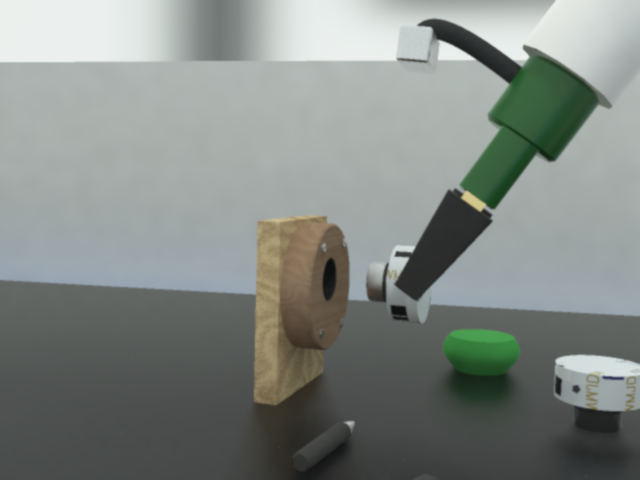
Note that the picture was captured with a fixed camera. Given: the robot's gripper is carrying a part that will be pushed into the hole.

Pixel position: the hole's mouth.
(329, 279)
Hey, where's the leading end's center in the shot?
(371, 281)
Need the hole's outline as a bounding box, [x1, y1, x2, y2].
[323, 259, 336, 300]
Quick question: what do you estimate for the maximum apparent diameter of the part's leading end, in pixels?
38 px
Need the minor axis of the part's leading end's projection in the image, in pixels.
10 px
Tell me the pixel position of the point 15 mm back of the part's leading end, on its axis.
(391, 282)
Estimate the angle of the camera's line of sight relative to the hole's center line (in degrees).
72 degrees
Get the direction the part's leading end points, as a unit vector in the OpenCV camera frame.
[-0.94, -0.05, 0.33]
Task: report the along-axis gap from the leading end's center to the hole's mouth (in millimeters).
24 mm
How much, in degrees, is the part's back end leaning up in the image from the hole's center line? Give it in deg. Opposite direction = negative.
0
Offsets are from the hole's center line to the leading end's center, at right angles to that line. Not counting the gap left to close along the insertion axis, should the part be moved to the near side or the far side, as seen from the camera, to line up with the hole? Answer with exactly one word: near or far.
near
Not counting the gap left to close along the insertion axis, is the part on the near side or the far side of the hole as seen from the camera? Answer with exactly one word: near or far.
far
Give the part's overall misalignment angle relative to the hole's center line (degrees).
0 degrees
